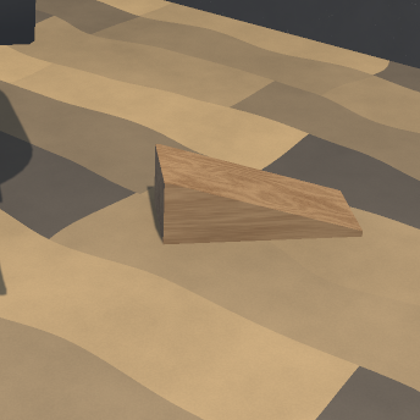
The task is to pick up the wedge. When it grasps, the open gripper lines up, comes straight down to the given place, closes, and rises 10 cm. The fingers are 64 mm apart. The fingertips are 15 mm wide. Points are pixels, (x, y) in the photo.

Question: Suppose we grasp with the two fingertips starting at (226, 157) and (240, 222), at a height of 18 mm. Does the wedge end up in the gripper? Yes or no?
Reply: Yes
